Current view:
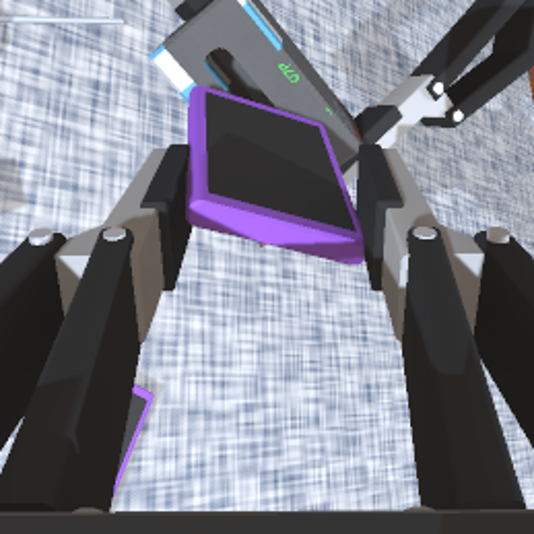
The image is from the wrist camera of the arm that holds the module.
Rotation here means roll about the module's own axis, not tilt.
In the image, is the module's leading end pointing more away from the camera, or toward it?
away
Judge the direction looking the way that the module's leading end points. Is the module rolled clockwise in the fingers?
yes
